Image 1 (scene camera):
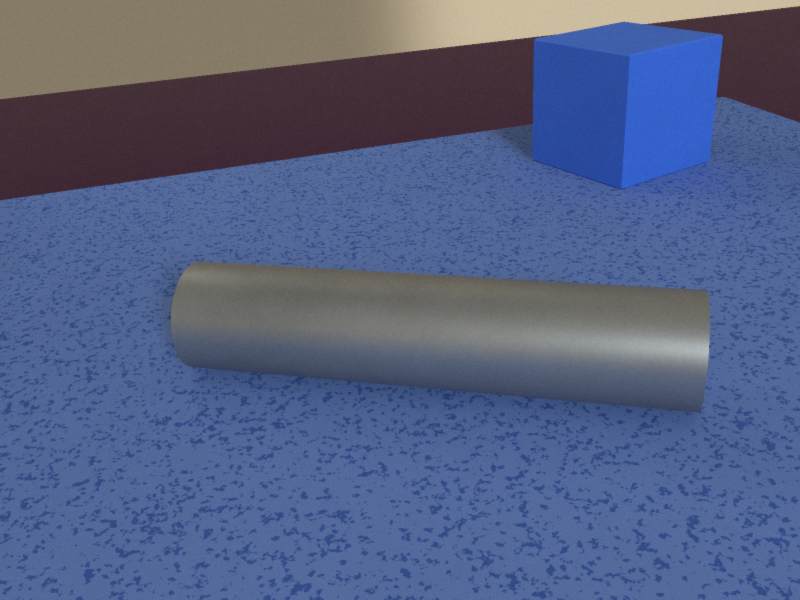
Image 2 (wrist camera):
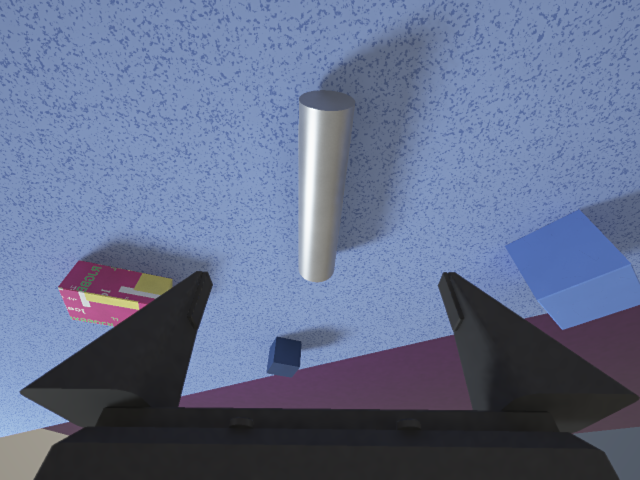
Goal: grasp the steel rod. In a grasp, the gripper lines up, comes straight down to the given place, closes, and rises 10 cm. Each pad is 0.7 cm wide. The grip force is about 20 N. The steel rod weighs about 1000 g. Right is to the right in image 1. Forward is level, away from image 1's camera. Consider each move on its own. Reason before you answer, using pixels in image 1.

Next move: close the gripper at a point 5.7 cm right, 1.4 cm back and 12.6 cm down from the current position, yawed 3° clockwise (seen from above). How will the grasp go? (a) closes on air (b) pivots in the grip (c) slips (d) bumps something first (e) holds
Open fingertips: [399, 422] and [456, 288]
Their height above the table: 1.1 cm
Way in: clear.
The fingers overlap it by 2.2 cm from their tips.
Width at the pads: 3.2 cm
Once gripped, the pads press on it head-on.
Weight: about 1000 g
Center of mass: [431, 331], 0.0 cm horizontally from the middle of where it's gripped
The pads can hold that.
Answer: e

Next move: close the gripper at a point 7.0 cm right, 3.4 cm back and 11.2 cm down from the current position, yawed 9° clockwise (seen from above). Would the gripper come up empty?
Open fingertips: [440, 417] and [515, 274]
Their height above the table: 2.5 cm
Way in: clear.
The fingers overlap it by 0.8 cm from their tips.
They meet a corner or a slope.
That's too steep for friction to hold.
Answer: Yes.

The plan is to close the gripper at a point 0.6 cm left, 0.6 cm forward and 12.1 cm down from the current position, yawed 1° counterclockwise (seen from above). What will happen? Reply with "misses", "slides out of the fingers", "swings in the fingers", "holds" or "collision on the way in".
Open fingertips: [181, 376] and [267, 259]
Their height above the table: 1.6 cm
Way in: clear.
The fingers overlap it by 1.7 cm from their tips.
Width at the pads: 3.3 cm
Once gripped, the pads press on it about 5° from head-on.
Weight: about 1000 g
Center of mass: [431, 331], 6.5 cm horizontally from the middle of where it's gripped
That's more twist than the pads can resist.
Answer: swings in the fingers

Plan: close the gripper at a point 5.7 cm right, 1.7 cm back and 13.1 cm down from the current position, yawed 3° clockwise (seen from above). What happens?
Open fingertips: [401, 444] and [457, 305]
Their height above the table: 0.6 cm
Way in: clear.
The fingers overlap it by 2.7 cm from their tips.
Width at the pads: 3.2 cm
Once gripped, the pads press on it head-on.
Weight: about 1000 g
Center of mass: [431, 331], 0.1 cm horizontally from the middle of where it's gripped
The pads can hold that.
Answer: It's held firmly, and lifts cleanly.

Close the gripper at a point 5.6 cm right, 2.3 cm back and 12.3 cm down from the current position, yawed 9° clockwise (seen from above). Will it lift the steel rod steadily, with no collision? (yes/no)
Open fingertips: [381, 435] and [466, 295]
Their height above the table: 1.4 cm
Way in: clear.
The fingers overlap it by 1.9 cm from their tips.
Width at the pads: 3.3 cm
Once gripped, the pads press on it about 5° from head-on.
Weight: about 1000 g
Center of mass: [431, 331], 0.3 cm horizontally from the middle of where it's gripped
The pads can hold that.
Answer: yes
